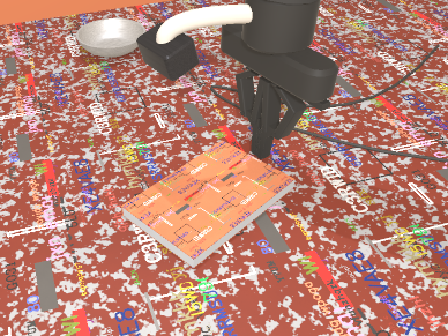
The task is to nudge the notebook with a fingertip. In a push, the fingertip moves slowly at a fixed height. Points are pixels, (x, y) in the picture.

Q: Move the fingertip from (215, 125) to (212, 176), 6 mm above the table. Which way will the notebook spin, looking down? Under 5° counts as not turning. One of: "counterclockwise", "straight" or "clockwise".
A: clockwise
